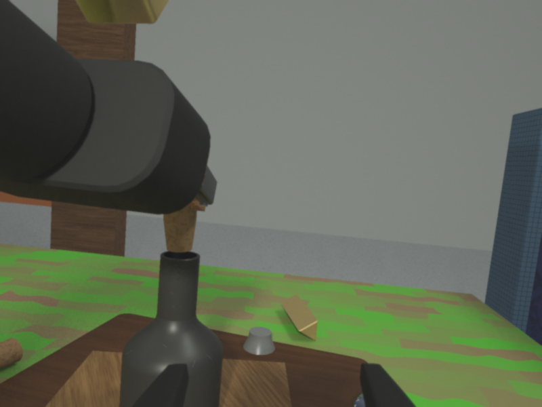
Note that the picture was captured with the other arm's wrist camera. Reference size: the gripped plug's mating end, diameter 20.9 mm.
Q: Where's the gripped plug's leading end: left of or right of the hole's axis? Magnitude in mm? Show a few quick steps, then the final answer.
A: Tip at [179, 249], hole at [180, 254]
Gap along the axis ≈ 4.1 mm
Pushed straight in, it lands at [179, 255]
Its miss has a component of 1.4 px left
Scale that way ≈ 1.56 px/mm
Offset = 1.4 / 1.56 = 0.9 mm
Answer: 0.9 mm left

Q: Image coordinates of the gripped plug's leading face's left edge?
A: [166, 249]

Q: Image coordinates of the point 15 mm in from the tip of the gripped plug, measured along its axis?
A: [179, 226]

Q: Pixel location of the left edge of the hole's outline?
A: [163, 254]

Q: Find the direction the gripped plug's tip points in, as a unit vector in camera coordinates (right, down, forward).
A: [-0.05, 0.99, 0.13]

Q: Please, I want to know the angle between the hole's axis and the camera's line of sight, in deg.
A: 76

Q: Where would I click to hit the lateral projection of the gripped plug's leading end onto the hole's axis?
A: [180, 248]
